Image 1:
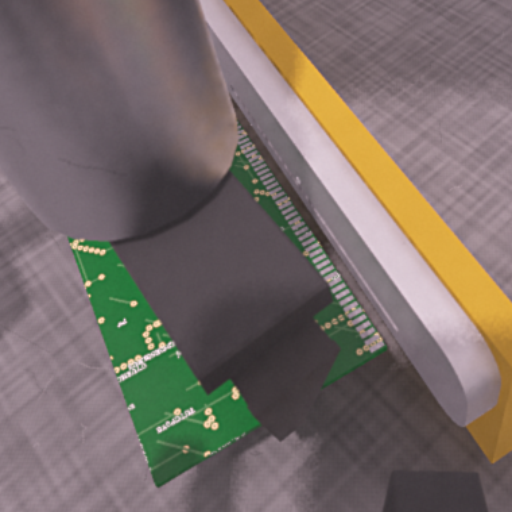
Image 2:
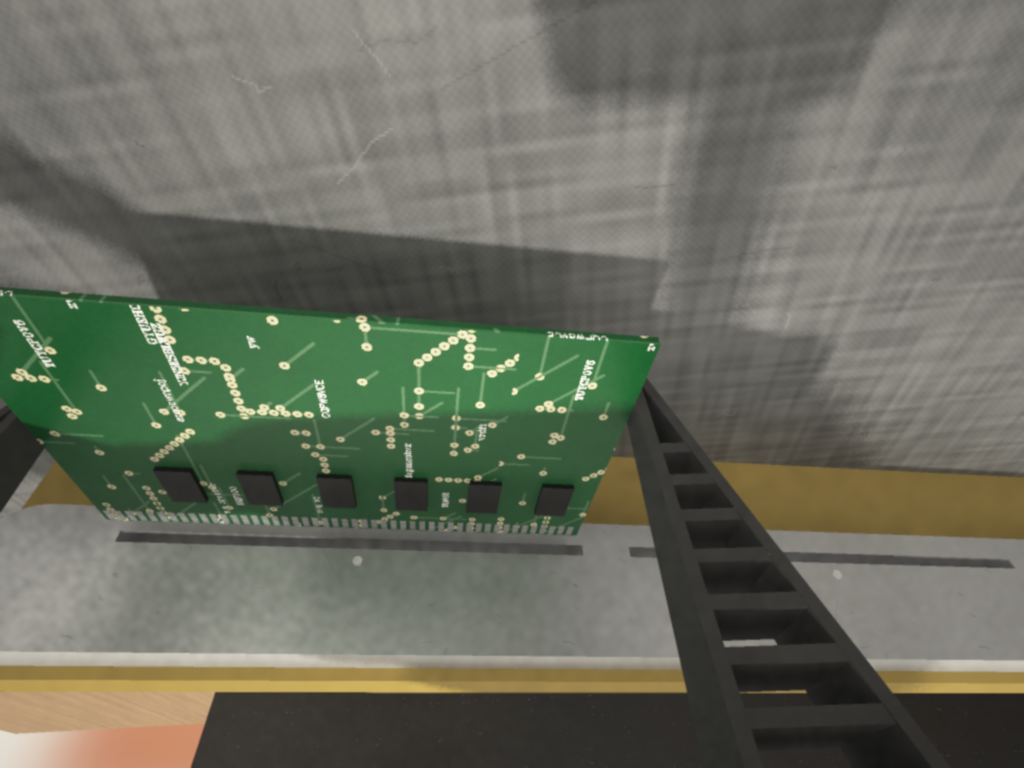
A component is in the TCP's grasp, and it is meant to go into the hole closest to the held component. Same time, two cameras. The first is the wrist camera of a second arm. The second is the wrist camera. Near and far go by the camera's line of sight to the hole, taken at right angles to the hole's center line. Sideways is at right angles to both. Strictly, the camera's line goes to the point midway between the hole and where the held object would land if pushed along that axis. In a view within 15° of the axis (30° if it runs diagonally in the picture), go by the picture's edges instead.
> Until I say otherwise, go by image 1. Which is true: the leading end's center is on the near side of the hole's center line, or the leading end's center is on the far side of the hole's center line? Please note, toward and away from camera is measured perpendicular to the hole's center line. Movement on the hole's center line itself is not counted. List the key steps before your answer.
Image 1: leading end at (293, 205), hole at (301, 189)
Image 2: leading end at (353, 525), hole at (360, 543)
Let g be the gap along the axis, d the offset away from image 1's camera, and s the offset downward in image 1
s ≈ 2.7 mm
In image 1 it looks 3.8 mm out along the axis: 0.98 g + 0.18 d = 3.8
In image 2 it looks -0.9 mm across the axis (right is positive): 0.82 d - 0.58 s = -0.9
Solving: g = 3.7 mm, d = 0.8 mm
Answer: far side
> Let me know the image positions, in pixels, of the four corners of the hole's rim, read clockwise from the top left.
(232, 87), (394, 323), (394, 328), (233, 92)
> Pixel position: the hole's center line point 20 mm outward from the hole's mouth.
(235, 223)
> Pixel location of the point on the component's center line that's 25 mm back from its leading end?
(210, 247)
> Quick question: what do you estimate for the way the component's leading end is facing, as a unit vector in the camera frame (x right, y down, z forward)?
[0.86, -0.42, 0.27]
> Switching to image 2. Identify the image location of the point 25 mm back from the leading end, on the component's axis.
(339, 456)
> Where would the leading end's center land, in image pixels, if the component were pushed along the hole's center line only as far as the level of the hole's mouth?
(354, 533)
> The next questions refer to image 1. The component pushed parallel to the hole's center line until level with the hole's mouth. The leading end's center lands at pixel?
(305, 199)
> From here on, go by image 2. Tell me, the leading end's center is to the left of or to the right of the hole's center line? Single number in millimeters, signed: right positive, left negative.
-0.8
